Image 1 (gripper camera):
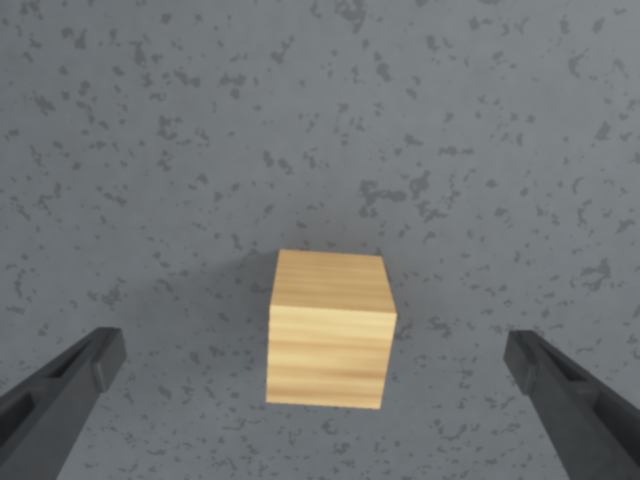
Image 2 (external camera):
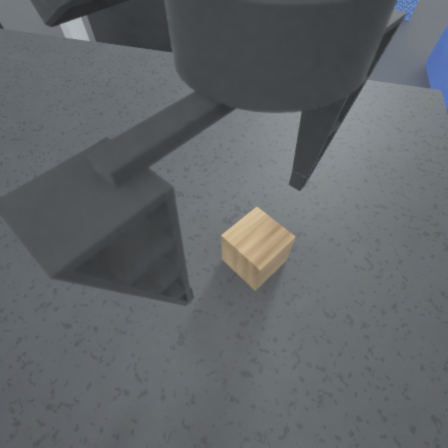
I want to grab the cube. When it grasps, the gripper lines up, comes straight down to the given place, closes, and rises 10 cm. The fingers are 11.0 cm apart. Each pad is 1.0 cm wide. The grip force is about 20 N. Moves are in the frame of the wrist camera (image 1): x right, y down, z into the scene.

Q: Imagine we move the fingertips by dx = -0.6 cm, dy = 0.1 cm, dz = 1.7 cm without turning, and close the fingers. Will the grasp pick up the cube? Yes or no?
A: Yes

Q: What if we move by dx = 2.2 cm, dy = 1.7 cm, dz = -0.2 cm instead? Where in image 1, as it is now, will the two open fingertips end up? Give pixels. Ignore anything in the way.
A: [199, 404] and [584, 406]

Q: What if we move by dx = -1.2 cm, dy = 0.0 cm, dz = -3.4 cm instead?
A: [4, 376] and [514, 379]

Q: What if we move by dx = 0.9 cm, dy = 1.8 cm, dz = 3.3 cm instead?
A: [190, 371] and [494, 373]

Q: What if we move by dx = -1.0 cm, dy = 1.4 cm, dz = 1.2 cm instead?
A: [108, 379] and [458, 381]

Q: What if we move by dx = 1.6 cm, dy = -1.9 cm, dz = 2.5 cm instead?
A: [203, 268] and [523, 271]
